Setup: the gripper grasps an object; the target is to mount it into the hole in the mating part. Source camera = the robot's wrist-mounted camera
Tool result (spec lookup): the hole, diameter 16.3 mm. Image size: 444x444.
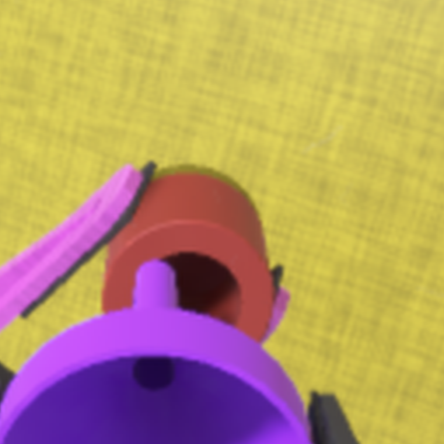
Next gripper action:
Shift the object 5 mm right and 6 mm away from the camera. Then guide it straight in.

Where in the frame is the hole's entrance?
(187, 302)

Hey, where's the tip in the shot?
(155, 279)

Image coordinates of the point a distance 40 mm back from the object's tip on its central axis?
(153, 403)

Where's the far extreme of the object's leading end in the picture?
(155, 296)

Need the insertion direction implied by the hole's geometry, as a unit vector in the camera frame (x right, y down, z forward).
[0.03, -0.40, 0.92]

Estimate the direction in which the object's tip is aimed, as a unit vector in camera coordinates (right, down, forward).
[0.03, -0.40, 0.92]

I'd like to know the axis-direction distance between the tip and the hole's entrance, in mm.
5 mm

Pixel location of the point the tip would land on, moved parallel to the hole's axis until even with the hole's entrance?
(156, 267)

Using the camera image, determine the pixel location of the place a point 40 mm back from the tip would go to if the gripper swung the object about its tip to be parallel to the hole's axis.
(152, 404)

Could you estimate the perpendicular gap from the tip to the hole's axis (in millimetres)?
7 mm
